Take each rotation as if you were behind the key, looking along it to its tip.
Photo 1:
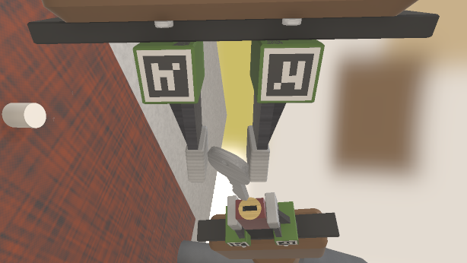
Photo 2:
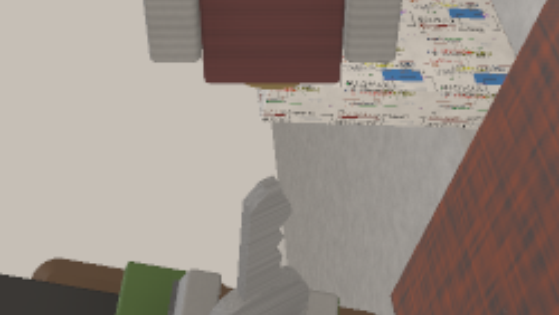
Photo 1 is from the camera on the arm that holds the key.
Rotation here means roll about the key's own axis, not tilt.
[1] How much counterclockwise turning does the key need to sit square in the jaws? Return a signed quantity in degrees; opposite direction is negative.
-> 32
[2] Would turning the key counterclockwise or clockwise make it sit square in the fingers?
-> Counterclockwise
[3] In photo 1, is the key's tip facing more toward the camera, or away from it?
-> Away
